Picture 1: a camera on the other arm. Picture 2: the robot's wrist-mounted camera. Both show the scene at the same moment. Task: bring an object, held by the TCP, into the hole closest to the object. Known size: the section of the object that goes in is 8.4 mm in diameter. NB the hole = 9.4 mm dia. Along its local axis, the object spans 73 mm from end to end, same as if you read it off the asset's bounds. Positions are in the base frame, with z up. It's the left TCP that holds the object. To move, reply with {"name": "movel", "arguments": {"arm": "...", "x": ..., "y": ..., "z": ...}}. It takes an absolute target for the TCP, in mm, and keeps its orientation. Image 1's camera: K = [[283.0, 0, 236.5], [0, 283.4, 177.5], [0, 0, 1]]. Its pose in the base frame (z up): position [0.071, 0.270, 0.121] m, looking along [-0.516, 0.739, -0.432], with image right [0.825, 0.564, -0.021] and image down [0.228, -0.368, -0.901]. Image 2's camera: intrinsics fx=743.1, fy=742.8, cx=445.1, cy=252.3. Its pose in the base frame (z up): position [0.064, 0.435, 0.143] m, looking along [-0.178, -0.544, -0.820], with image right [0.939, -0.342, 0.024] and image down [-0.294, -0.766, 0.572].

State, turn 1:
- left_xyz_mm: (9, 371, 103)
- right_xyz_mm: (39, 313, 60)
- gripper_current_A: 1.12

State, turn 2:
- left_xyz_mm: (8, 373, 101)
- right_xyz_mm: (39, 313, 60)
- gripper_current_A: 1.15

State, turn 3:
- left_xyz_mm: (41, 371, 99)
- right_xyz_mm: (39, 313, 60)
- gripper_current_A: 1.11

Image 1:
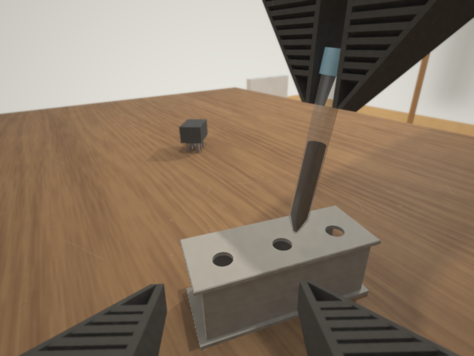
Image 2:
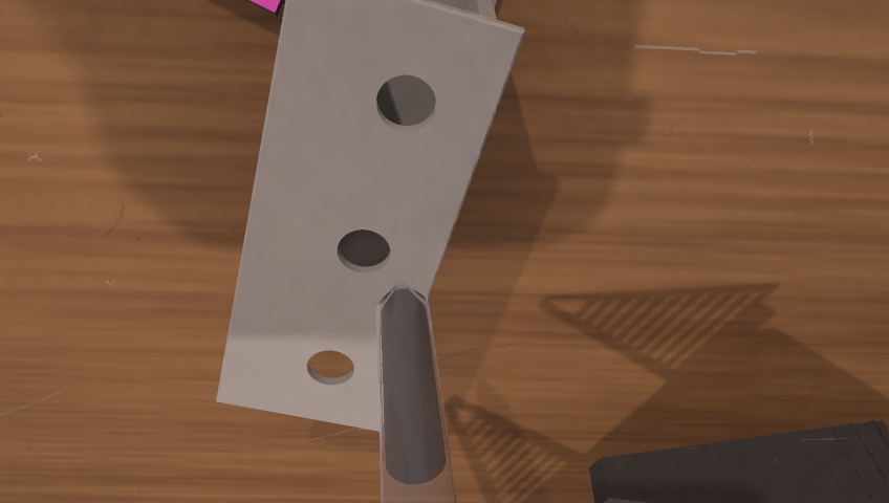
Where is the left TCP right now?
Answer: (41, 371, 99)
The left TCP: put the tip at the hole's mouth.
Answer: {"name": "movel", "arguments": {"arm": "left", "x": 34, "y": 373, "z": 88}}
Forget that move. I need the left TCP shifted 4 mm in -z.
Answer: {"name": "movel", "arguments": {"arm": "left", "x": 41, "y": 371, "z": 95}}
